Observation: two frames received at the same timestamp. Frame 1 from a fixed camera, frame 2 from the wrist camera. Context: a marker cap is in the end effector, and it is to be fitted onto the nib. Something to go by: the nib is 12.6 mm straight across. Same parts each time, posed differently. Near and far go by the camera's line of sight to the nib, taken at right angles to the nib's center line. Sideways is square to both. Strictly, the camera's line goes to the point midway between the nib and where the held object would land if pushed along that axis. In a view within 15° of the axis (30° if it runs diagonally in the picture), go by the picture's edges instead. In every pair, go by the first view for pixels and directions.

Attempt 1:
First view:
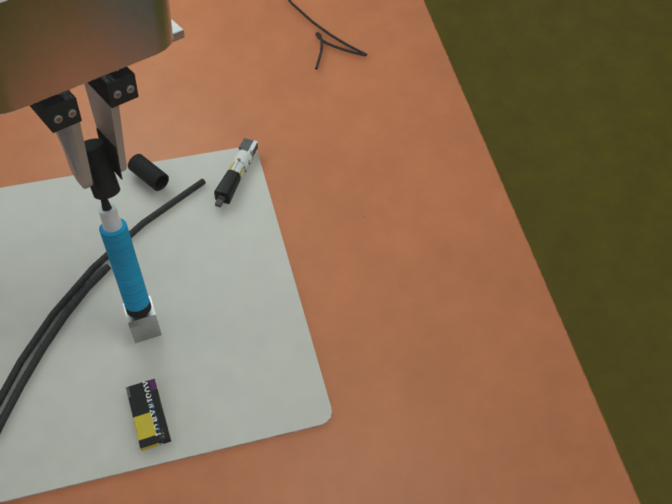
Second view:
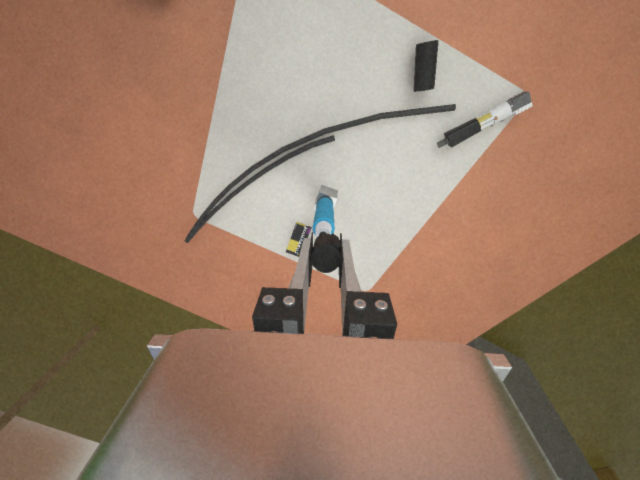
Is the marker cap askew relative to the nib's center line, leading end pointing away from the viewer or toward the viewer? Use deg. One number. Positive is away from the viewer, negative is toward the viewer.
-9
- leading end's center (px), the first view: (107, 192)
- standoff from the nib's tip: 2.8 mm

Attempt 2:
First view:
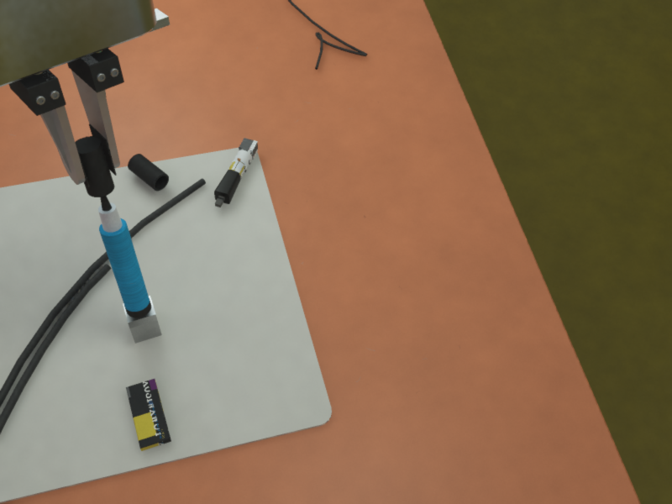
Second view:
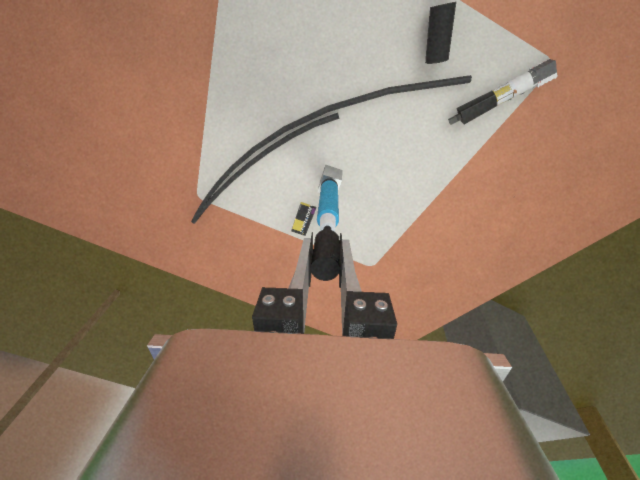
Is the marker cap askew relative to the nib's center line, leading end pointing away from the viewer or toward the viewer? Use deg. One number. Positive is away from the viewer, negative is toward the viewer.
0
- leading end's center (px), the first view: (101, 189)
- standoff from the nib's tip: 5.5 mm

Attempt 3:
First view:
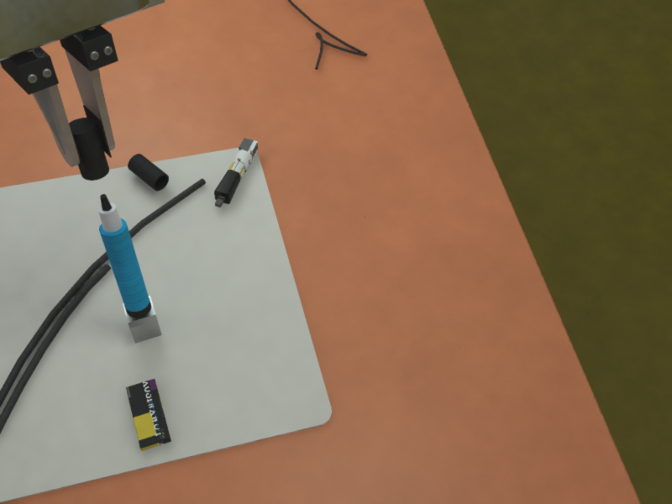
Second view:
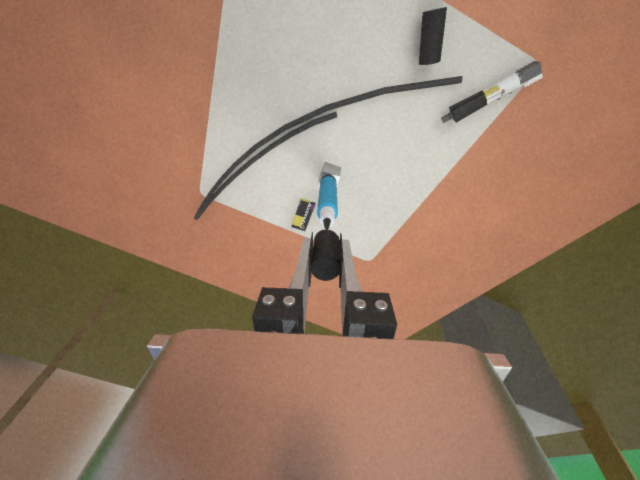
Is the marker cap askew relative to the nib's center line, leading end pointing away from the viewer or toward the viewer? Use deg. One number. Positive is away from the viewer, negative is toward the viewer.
0
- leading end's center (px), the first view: (95, 172)
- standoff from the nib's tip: 18.9 mm

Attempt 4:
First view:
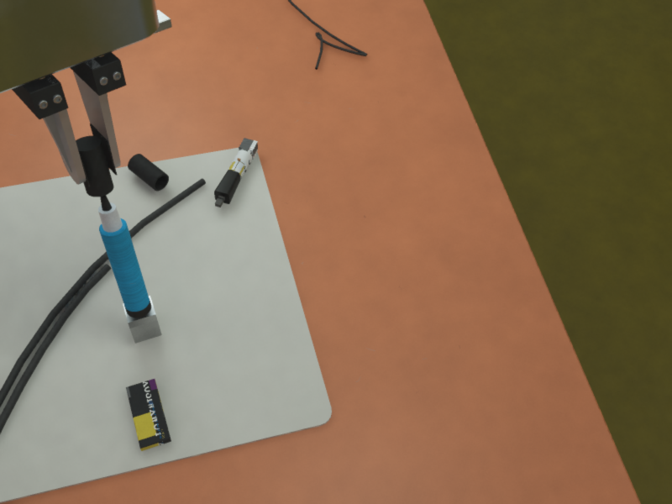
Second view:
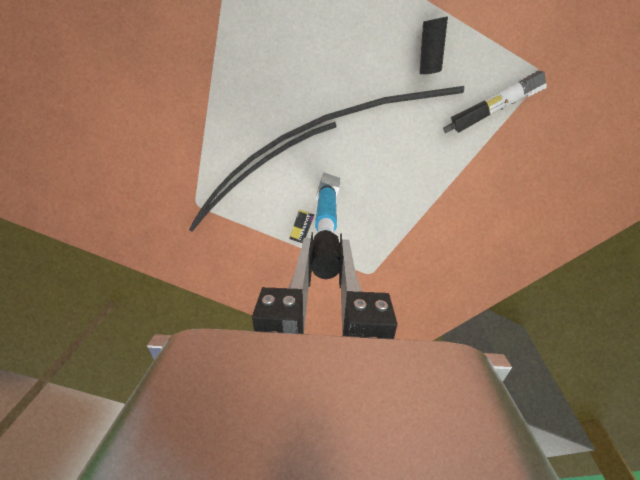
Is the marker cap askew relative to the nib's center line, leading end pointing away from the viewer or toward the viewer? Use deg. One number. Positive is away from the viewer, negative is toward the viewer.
-3
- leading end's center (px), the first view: (100, 189)
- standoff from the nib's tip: 4.4 mm

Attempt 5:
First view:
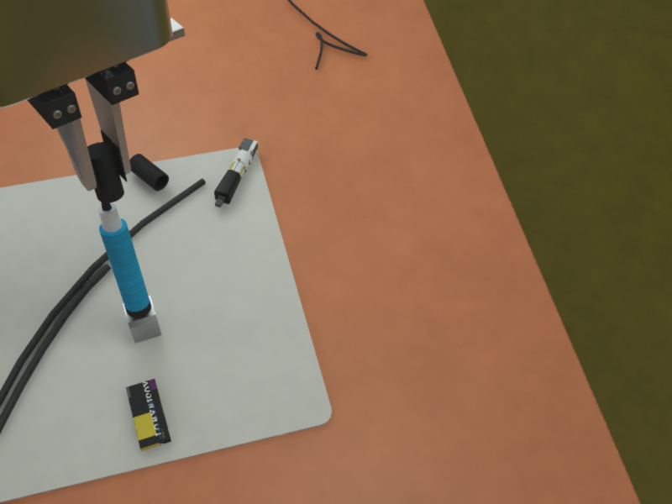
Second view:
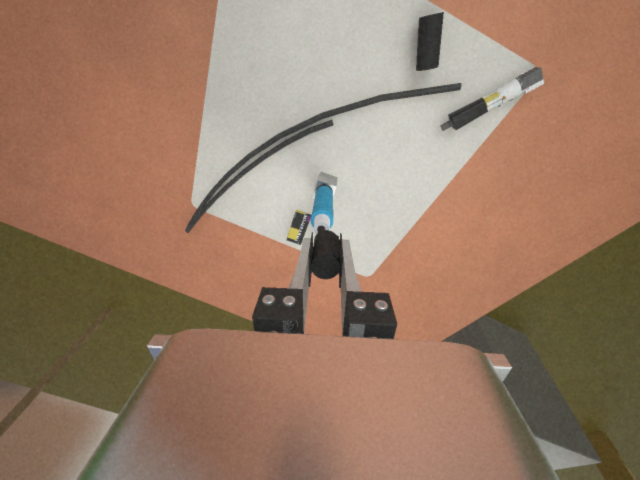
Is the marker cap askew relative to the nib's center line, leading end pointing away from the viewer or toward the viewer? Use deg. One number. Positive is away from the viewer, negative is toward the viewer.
0
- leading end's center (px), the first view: (110, 194)
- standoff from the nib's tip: 1.2 mm

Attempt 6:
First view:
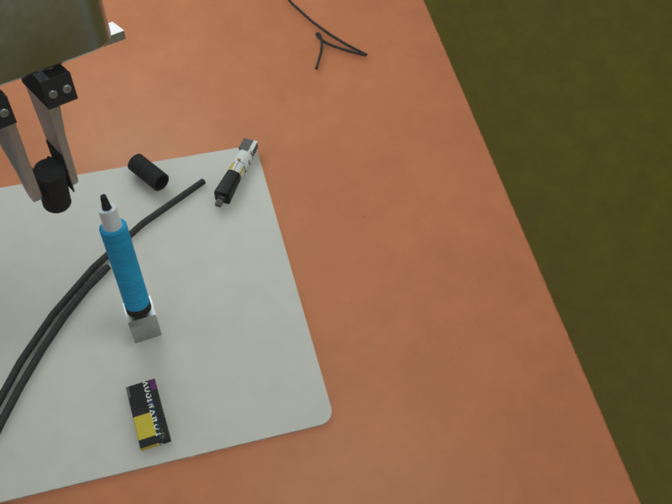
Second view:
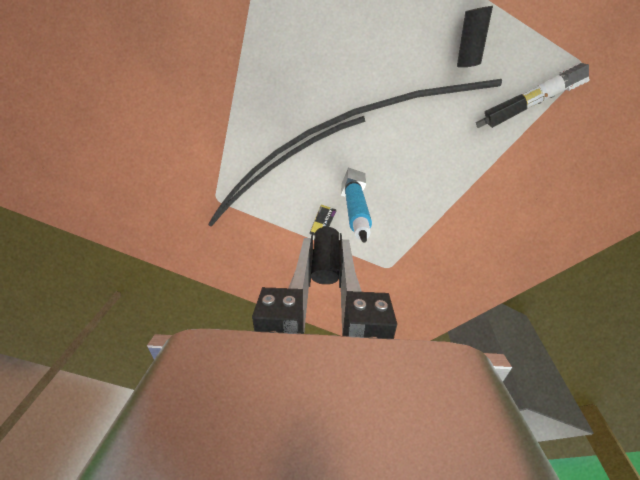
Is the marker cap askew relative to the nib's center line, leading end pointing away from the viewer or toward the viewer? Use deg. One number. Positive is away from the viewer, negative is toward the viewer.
20
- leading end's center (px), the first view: (56, 201)
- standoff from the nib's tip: 5.3 mm
